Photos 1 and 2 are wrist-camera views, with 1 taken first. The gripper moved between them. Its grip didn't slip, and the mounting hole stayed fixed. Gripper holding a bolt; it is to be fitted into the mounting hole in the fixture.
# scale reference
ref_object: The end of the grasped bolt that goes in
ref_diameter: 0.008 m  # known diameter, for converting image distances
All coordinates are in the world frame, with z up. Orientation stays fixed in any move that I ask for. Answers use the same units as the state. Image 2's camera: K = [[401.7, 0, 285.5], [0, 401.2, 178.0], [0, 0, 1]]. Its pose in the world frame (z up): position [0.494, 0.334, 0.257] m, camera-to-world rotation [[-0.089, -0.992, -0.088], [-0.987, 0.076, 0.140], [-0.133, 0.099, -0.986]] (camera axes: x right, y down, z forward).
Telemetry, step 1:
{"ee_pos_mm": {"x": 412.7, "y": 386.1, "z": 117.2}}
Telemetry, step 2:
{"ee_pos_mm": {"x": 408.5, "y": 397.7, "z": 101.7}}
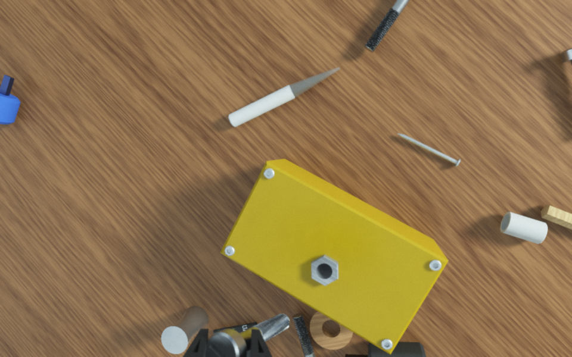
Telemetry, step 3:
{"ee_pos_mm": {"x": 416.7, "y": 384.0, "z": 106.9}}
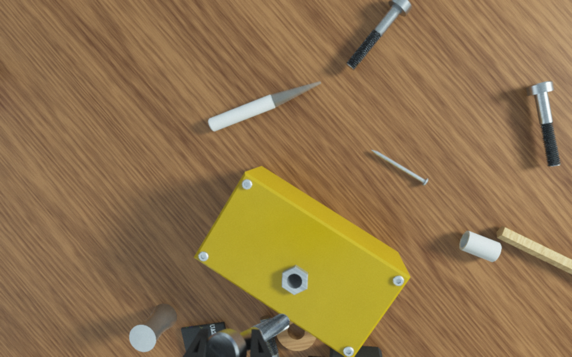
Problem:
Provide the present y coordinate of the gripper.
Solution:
384.0

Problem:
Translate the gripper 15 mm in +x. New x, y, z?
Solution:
{"x": 431.7, "y": 384.0, "z": 106.9}

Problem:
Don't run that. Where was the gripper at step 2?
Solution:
{"x": 408.5, "y": 397.7, "z": 101.7}
